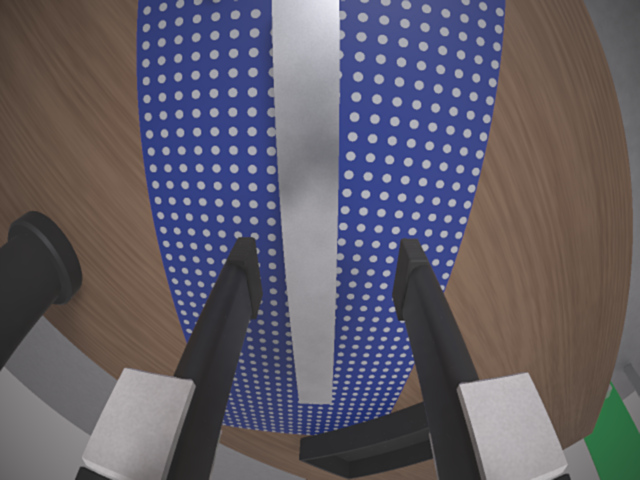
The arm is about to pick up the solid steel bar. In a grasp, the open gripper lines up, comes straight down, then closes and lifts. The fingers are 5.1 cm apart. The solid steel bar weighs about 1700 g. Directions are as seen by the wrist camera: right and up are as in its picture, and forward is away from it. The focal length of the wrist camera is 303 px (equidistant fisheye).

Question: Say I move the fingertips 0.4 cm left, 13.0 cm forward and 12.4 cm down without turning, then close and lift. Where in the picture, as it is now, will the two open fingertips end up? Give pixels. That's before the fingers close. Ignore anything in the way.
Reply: (289, 393) and (347, 394)

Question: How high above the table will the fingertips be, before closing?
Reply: 1.7 cm

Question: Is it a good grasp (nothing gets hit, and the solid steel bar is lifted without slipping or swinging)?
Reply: No
